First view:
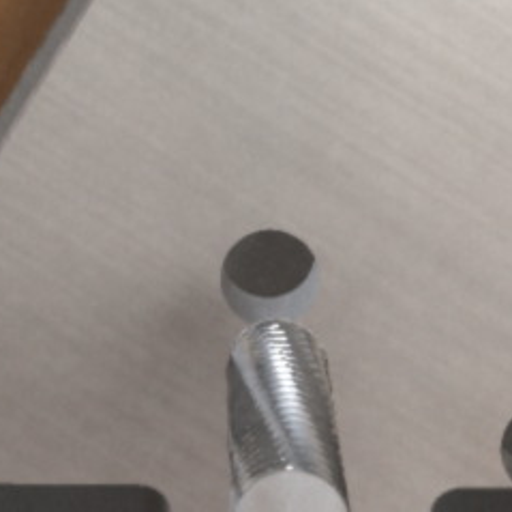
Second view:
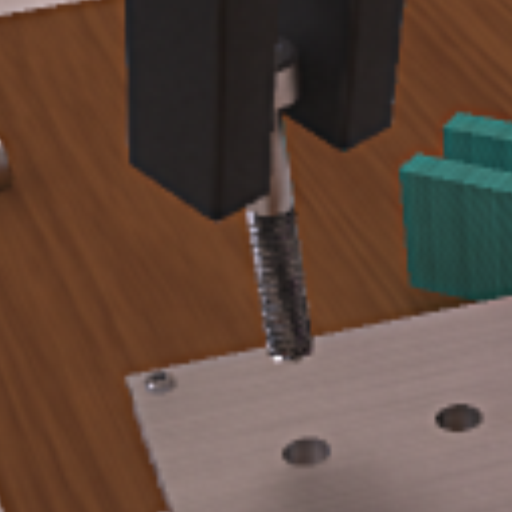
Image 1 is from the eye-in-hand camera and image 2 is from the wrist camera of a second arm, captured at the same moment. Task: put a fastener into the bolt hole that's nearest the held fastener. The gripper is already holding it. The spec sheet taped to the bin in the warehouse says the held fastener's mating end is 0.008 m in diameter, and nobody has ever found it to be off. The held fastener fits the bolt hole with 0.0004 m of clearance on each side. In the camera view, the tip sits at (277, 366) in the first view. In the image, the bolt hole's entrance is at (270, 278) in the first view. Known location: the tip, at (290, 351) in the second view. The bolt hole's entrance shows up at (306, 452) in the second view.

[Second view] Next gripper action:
It's lined up and straight, so guide it straight in.
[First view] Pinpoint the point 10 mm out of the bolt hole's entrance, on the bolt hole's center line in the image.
(273, 318)
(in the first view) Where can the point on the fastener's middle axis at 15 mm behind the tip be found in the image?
(283, 445)
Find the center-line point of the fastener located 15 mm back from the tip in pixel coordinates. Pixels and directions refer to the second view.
(280, 275)
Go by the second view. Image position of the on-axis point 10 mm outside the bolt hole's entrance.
(300, 406)
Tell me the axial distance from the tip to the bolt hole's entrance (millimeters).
21.6
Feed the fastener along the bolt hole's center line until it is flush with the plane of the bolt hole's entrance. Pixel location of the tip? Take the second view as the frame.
(305, 451)
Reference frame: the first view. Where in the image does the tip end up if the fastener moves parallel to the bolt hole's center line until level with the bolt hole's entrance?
(269, 275)
